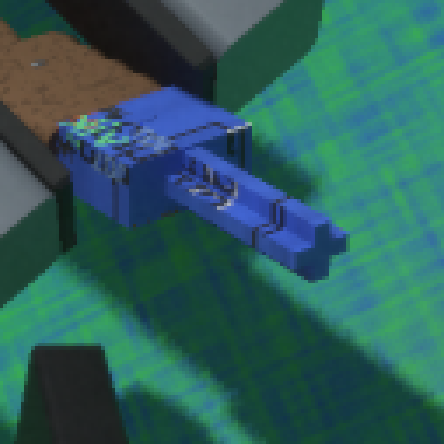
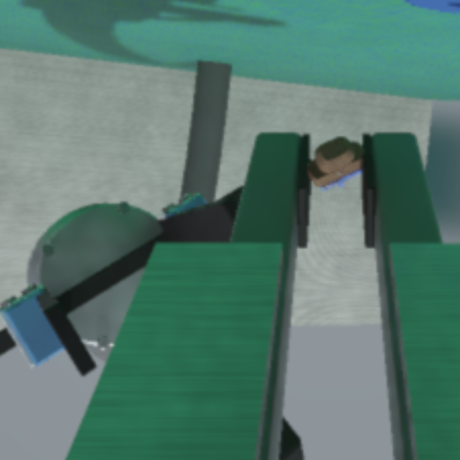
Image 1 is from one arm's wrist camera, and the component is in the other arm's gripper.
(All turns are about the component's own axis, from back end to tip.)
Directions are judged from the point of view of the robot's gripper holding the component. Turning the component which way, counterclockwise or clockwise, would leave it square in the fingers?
clockwise
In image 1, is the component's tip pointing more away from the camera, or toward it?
toward
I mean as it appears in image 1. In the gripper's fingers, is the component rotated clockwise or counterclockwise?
clockwise
